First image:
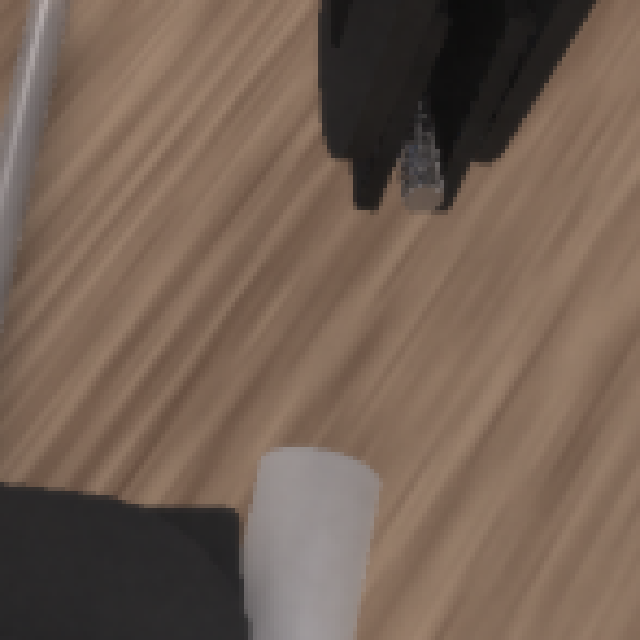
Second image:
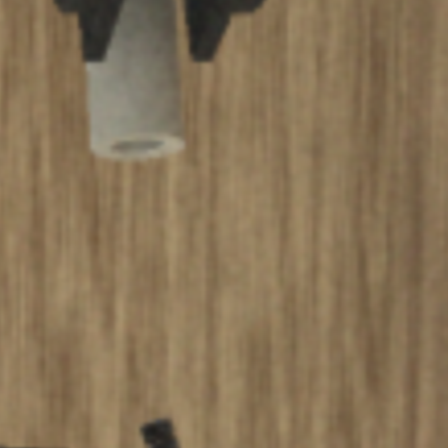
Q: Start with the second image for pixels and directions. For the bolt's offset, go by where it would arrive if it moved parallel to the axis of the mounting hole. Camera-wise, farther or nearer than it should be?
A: Farther

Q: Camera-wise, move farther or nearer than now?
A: Nearer

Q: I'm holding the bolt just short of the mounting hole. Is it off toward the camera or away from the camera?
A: It's off away from the camera.

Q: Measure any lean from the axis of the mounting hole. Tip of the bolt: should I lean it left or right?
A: Right.
